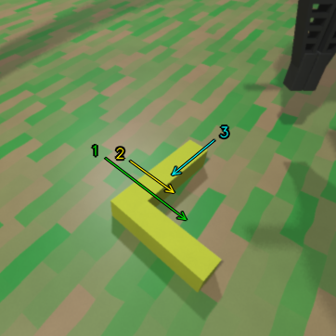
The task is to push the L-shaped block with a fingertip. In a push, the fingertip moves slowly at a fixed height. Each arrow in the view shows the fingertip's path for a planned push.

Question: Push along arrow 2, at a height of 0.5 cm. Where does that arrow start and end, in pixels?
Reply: From (130, 161) to (173, 192)

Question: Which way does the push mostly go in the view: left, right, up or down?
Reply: right

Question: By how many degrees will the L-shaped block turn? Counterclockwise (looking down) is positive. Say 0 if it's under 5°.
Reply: -23
